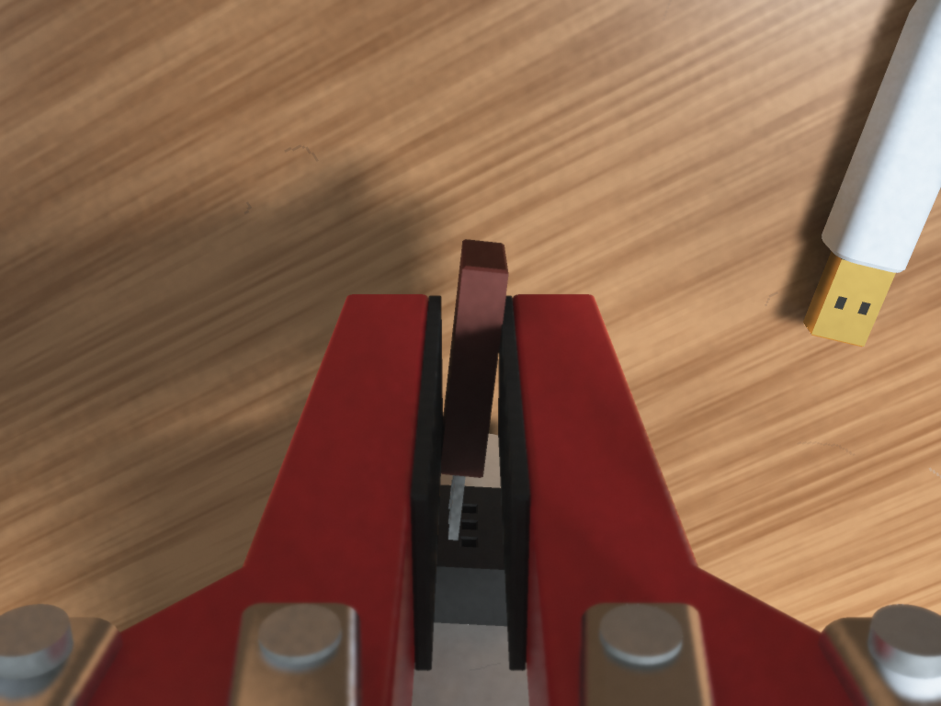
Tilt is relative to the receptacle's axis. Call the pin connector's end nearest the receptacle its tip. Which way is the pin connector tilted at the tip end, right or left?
Left
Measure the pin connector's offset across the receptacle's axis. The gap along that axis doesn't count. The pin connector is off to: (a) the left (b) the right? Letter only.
a
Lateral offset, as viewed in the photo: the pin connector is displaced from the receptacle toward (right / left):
Left
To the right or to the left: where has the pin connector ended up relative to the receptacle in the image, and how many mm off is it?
To the left, 1.8 mm
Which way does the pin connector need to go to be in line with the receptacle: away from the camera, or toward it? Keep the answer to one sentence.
It needs to go away from the camera.
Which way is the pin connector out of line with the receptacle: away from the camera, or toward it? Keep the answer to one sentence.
It is out of line toward the camera.
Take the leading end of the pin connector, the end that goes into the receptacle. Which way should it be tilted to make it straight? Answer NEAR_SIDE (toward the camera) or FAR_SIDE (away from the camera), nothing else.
FAR_SIDE
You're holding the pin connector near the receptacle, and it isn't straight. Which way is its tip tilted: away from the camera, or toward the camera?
toward
